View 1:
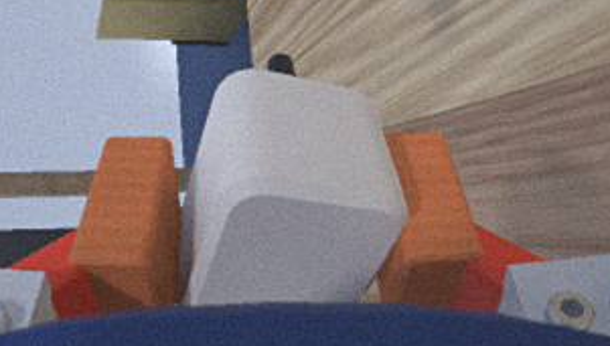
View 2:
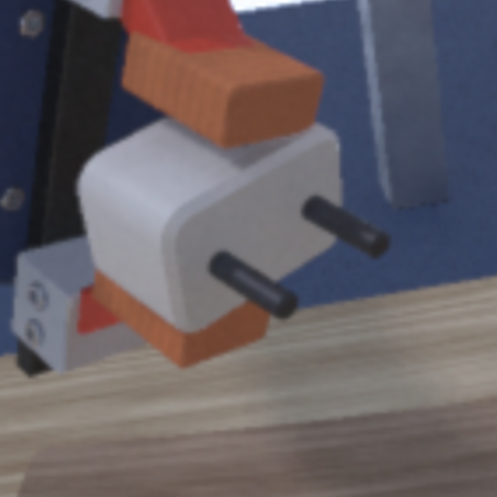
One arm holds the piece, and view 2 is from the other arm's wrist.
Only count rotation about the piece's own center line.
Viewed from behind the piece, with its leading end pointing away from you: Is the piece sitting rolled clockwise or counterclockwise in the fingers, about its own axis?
Clockwise
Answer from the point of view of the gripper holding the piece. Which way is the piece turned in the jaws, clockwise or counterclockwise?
Clockwise
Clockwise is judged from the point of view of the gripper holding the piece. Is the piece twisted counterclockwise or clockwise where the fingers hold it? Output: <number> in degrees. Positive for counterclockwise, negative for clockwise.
-17
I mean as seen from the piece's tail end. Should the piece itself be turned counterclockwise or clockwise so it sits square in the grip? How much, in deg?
17° counterclockwise
